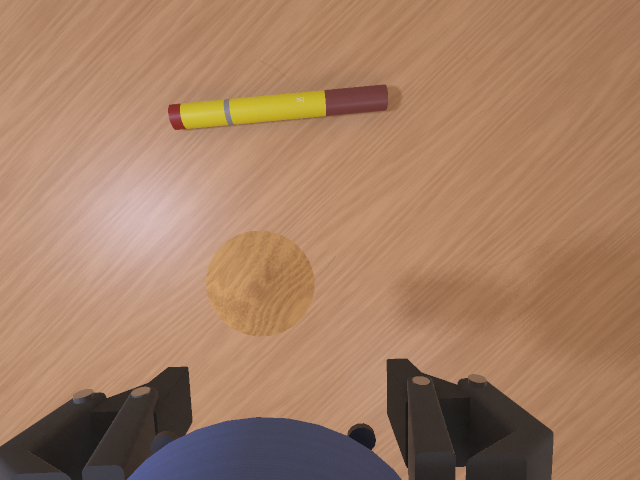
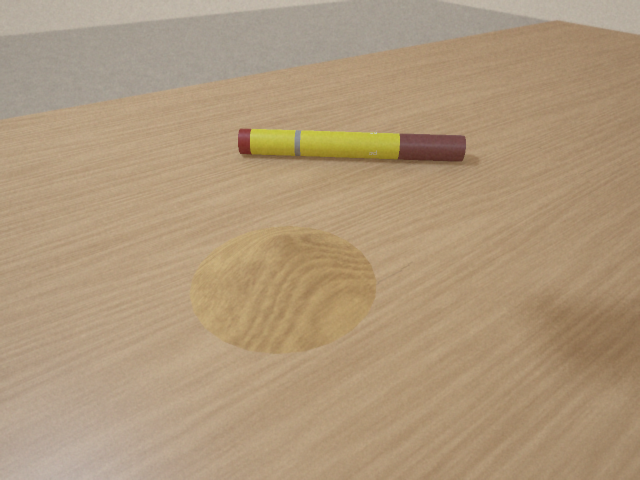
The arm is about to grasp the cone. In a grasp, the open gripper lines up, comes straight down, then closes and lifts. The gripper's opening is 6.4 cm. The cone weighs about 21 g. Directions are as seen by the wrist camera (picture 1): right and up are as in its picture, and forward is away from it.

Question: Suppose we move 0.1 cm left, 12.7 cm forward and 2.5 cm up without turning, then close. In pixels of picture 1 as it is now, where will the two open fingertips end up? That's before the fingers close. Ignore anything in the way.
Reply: (257, 276) and (350, 273)

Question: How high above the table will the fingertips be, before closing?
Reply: 1.1 cm

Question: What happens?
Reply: A finger hits the cone on the way in.

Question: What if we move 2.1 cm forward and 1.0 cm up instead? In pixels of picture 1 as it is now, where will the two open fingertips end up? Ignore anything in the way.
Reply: (211, 343) and (376, 337)

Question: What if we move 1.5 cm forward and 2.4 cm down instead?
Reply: (205, 442) and (379, 435)

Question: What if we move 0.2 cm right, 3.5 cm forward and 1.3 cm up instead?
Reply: (225, 327) and (375, 321)

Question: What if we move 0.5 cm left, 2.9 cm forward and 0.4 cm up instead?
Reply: (205, 354) and (361, 348)

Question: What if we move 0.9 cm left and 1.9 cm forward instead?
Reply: (186, 372) and (354, 366)

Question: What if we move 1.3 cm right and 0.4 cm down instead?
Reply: (231, 407) and (427, 399)

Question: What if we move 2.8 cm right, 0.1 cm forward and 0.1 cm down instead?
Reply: (277, 397) and (471, 389)
